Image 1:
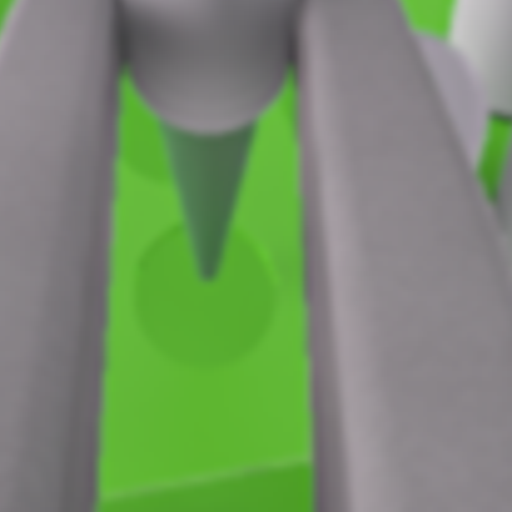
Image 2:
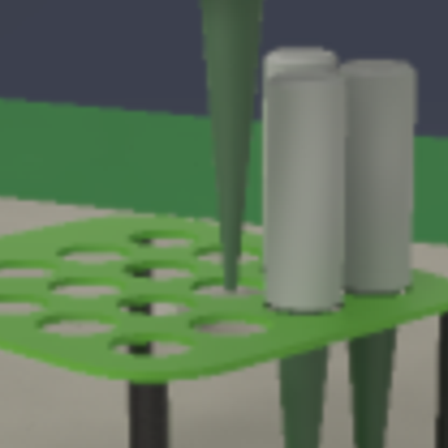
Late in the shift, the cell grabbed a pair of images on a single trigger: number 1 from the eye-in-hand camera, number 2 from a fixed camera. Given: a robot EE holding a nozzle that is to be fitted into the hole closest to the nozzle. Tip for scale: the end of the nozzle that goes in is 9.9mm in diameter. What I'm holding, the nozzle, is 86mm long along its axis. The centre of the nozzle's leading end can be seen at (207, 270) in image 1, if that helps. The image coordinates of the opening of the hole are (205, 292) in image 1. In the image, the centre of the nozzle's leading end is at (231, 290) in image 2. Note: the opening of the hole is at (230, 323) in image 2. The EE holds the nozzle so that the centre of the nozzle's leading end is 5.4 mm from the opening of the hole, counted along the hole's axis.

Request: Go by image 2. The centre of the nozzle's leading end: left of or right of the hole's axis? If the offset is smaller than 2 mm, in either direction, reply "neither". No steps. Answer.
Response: neither
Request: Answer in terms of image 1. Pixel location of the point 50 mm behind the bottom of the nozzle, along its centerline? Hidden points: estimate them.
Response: (208, 44)
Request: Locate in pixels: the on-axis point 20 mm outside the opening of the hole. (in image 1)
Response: (205, 216)
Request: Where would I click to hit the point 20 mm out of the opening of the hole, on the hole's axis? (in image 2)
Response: (230, 201)
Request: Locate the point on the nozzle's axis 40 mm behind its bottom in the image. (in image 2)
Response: (231, 40)
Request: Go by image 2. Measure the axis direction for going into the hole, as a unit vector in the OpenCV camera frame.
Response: [-0.01, 0.97, 0.24]
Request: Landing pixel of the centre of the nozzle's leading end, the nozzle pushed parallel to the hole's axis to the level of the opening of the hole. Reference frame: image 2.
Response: (230, 323)
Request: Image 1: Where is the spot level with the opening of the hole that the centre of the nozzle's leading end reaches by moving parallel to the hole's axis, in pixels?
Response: (207, 289)
